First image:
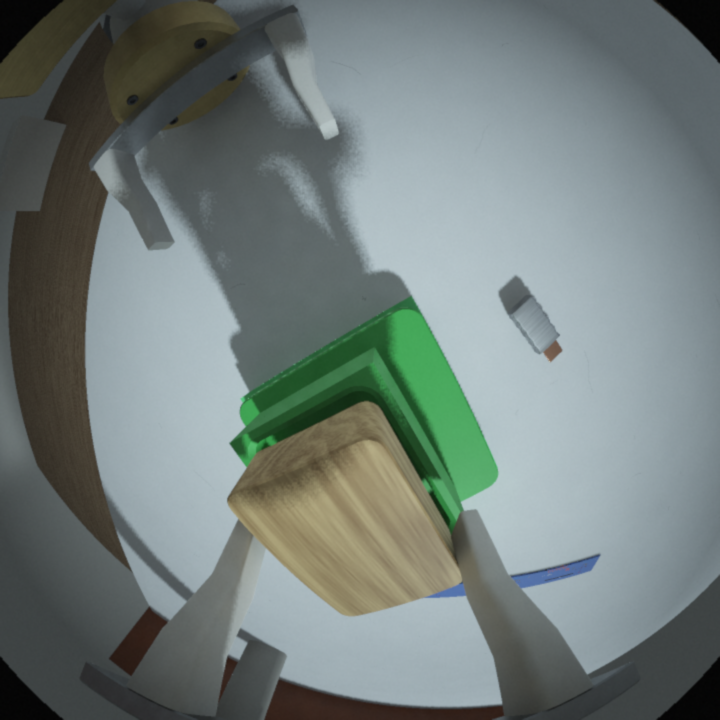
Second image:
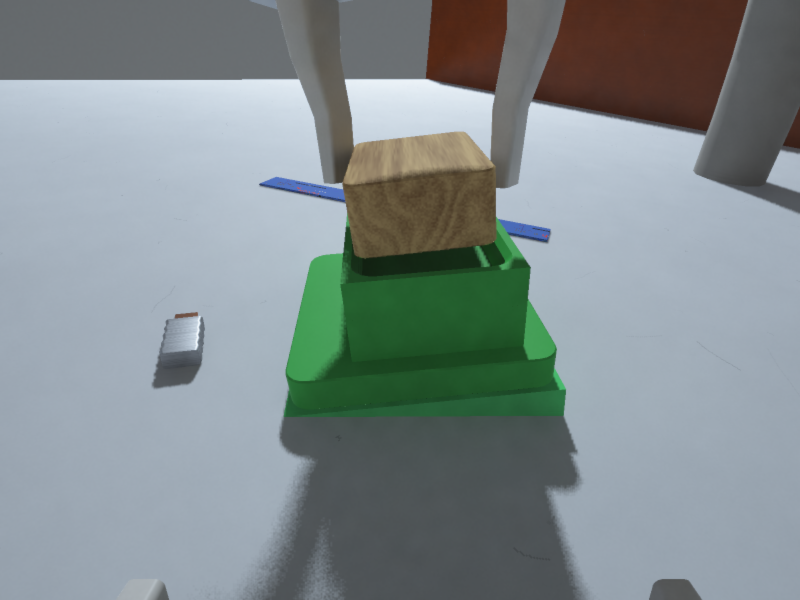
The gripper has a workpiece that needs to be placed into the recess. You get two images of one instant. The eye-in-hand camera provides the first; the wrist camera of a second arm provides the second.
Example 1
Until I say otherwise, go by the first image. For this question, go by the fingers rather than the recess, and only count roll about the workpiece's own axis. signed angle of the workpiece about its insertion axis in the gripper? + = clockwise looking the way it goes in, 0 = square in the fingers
-29°
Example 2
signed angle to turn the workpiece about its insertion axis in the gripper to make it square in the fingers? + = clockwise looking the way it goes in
+29°
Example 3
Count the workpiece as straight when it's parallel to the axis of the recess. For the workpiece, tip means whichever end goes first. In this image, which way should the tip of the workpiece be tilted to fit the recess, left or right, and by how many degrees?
Right, 3 degrees
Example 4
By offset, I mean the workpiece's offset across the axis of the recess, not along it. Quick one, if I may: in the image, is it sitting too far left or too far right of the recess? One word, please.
right
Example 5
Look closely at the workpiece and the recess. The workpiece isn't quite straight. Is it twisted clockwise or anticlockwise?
clockwise
